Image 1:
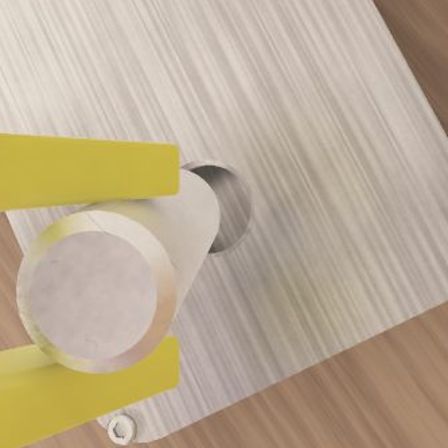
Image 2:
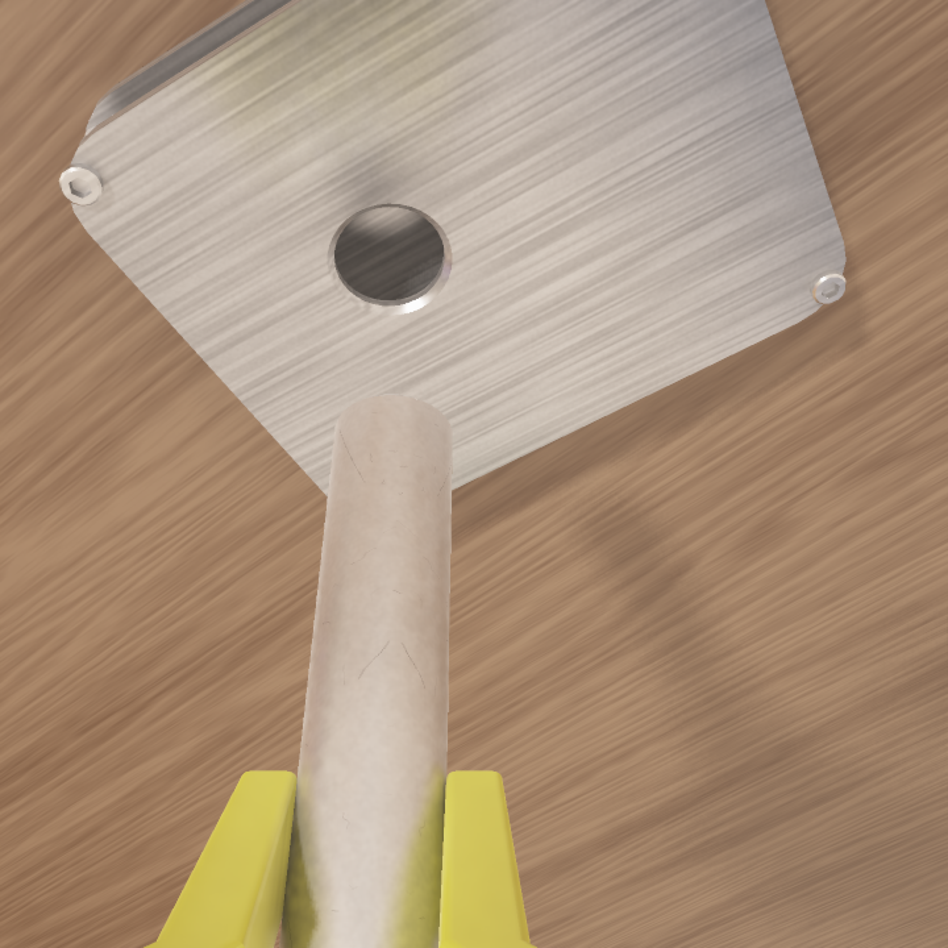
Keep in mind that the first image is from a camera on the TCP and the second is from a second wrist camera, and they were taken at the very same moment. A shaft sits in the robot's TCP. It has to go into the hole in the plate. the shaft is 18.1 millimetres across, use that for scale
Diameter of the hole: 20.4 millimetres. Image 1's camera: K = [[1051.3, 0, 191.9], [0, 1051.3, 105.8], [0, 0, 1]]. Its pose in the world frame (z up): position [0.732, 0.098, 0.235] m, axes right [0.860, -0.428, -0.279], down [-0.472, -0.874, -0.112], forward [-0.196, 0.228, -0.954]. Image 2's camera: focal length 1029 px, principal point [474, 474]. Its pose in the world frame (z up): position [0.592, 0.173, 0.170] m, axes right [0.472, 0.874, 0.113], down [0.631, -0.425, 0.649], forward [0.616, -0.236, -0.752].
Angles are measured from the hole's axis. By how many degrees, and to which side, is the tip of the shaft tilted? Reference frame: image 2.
7° to the right

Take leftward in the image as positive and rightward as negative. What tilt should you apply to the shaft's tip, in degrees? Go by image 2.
7°

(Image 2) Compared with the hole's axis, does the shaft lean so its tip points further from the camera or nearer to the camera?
Nearer

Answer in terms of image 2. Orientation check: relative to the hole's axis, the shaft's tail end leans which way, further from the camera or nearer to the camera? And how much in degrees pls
11° further

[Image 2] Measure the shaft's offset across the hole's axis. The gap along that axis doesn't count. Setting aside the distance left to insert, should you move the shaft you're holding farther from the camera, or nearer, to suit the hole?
Nearer

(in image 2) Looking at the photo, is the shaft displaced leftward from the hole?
Yes

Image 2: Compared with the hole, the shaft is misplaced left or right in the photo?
Left
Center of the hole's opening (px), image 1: [206, 208]
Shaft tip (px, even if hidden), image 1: [173, 214]
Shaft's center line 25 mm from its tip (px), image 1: [157, 230]
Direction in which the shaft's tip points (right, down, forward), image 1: [0.09, 0.00, 1.00]
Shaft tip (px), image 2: [394, 424]
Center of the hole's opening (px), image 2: [390, 261]
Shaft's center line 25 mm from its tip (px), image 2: [386, 559]
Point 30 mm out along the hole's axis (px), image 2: [399, 353]
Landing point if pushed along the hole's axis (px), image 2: [382, 286]
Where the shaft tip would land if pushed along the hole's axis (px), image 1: [227, 217]

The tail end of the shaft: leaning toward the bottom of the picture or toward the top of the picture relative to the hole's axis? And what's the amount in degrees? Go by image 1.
7° down

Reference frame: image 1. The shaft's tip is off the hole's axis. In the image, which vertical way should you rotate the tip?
Down
